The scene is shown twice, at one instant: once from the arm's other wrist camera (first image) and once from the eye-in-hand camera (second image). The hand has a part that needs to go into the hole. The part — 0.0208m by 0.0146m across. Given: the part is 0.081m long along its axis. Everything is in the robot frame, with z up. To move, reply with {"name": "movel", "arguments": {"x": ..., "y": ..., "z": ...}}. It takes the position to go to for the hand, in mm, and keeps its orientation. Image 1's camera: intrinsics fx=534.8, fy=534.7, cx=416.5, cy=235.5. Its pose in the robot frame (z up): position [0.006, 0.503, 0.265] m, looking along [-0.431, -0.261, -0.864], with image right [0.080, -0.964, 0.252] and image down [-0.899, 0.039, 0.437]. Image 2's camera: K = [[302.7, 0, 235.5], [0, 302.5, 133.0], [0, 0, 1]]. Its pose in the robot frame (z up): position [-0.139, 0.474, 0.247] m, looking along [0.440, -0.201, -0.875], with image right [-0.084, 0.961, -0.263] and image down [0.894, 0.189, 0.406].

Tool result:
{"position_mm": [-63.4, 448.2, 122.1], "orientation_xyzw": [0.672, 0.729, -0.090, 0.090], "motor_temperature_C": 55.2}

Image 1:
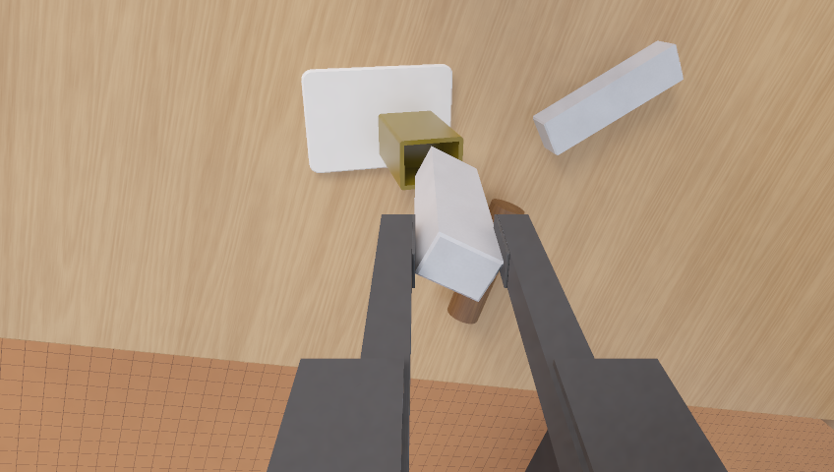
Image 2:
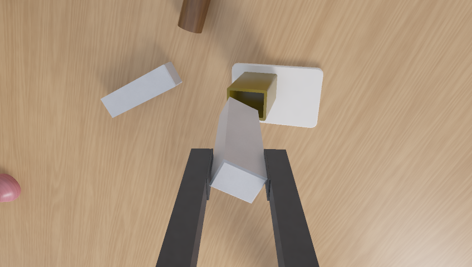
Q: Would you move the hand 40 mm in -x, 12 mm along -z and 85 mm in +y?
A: {"name": "movel", "arguments": {"x": -103.4, "y": 533.2, "z": 110.1}}

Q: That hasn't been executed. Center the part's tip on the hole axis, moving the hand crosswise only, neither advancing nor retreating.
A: {"name": "movel", "arguments": {"x": -64.6, "y": 449.9, "z": 122.1}}
